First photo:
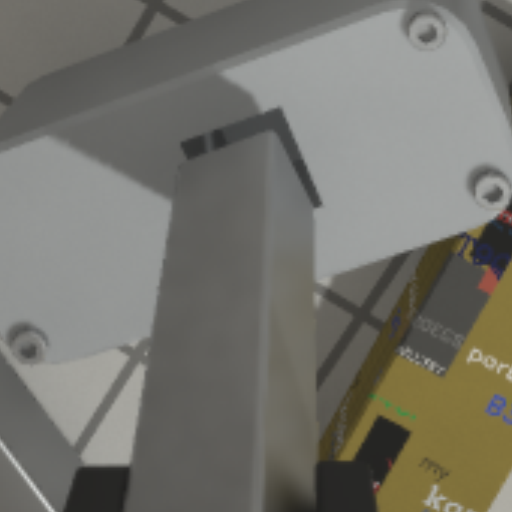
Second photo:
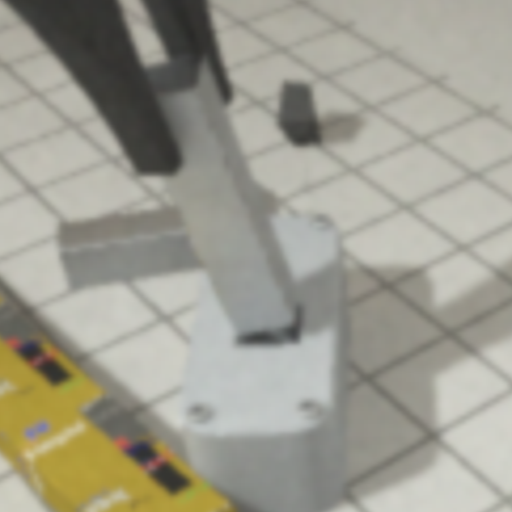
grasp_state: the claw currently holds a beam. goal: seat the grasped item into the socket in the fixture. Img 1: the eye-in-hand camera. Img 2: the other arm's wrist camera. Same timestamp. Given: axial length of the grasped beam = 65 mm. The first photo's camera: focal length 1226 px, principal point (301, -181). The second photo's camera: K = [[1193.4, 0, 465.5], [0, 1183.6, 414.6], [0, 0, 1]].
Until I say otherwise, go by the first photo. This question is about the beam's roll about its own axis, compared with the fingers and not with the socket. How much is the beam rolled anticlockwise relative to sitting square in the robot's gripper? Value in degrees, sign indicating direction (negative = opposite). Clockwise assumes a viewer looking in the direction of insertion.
22

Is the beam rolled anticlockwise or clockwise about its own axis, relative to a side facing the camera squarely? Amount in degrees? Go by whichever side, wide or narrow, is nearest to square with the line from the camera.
Anticlockwise, 27 degrees

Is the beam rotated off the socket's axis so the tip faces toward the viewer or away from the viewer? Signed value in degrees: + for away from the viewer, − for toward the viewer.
-8

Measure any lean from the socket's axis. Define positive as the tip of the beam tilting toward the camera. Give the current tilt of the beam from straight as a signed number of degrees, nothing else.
8
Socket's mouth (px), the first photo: (251, 173)
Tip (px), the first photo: (246, 188)
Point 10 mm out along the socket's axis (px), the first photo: (240, 206)
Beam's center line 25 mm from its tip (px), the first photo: (237, 314)
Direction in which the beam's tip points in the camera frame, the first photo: [0.00, -0.32, 0.95]
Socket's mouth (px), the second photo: (269, 324)
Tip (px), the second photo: (266, 309)
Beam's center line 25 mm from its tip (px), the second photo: (231, 229)
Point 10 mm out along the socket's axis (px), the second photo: (263, 292)
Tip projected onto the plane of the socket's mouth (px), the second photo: (269, 324)
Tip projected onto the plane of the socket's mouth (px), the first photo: (251, 174)
